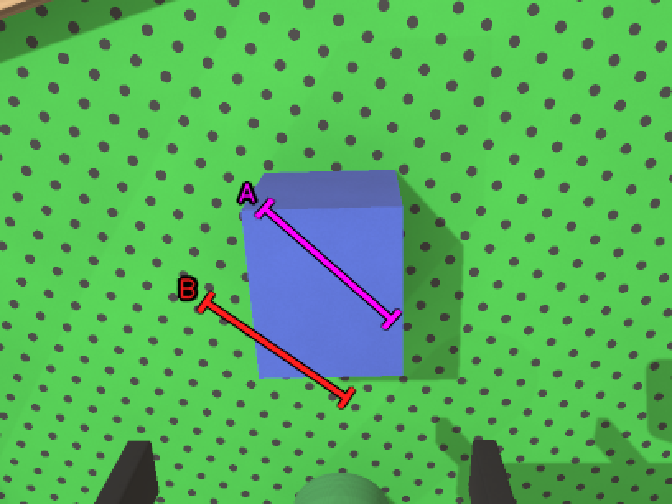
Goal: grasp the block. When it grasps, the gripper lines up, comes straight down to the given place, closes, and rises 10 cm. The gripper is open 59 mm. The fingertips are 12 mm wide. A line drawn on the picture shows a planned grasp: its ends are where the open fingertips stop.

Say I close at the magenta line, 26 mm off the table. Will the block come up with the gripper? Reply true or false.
false
